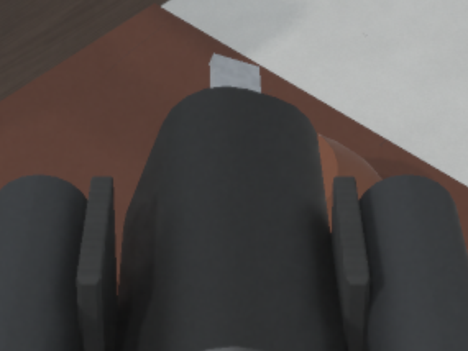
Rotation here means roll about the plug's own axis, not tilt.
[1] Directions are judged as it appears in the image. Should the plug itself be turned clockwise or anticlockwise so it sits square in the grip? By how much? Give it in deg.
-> Anticlockwise, 20°
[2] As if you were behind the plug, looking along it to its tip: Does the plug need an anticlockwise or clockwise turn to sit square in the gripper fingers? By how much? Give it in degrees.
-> Anticlockwise, 20°
